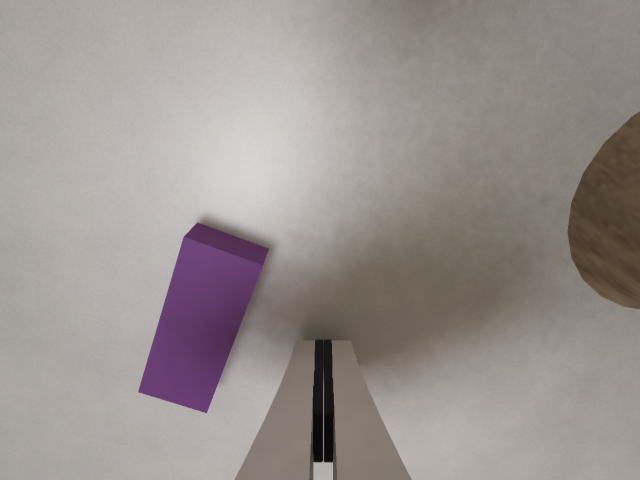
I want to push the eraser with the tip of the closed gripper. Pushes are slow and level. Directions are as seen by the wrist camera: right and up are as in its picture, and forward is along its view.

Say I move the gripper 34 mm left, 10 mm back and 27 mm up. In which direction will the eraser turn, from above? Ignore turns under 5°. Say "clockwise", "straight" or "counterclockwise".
counterclockwise
